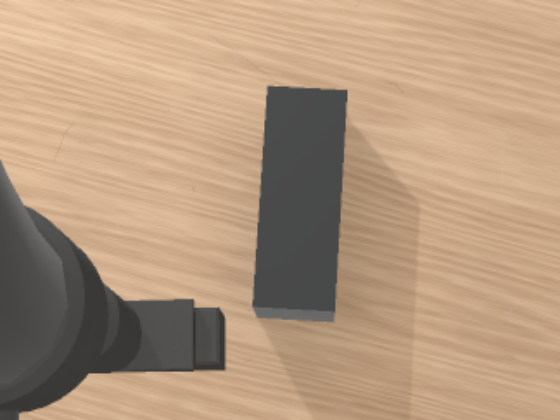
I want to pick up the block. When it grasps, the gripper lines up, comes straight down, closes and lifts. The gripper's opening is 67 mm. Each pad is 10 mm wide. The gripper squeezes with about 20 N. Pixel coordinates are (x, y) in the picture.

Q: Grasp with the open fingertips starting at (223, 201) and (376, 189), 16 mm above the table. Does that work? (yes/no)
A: yes
